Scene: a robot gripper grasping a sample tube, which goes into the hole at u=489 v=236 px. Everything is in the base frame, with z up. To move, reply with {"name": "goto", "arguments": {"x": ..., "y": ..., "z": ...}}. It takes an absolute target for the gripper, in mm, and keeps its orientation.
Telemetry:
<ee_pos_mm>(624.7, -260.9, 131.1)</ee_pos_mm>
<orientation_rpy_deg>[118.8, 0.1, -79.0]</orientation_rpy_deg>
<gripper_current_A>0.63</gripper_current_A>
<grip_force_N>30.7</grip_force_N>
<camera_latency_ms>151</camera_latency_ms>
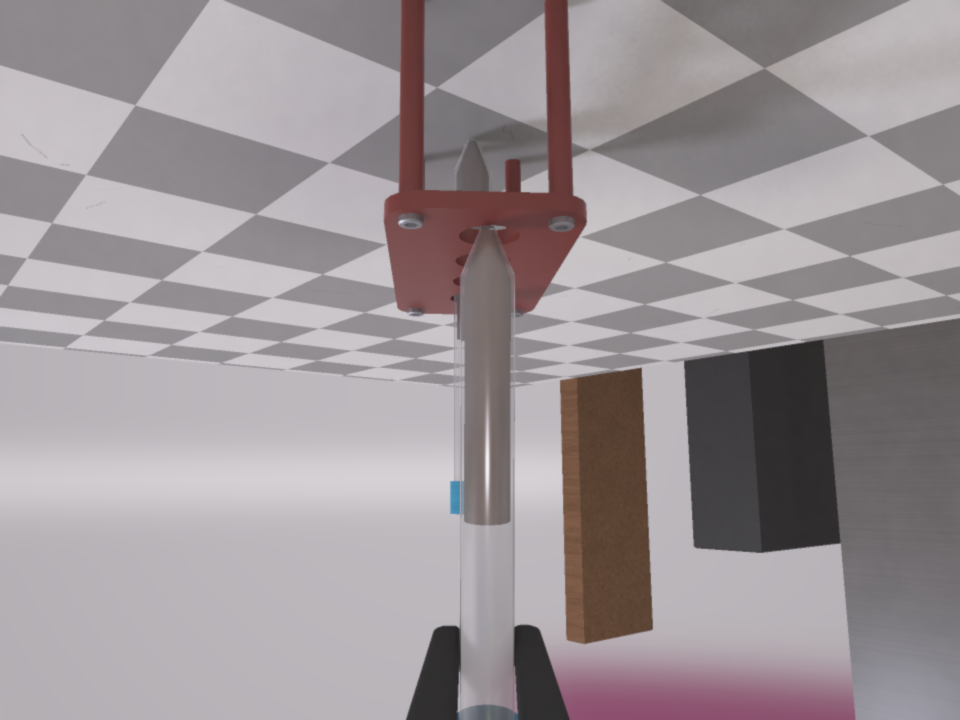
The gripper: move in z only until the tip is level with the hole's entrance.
{"name": "goto", "arguments": {"x": 624.7, "y": -260.9, "z": 130.8}}
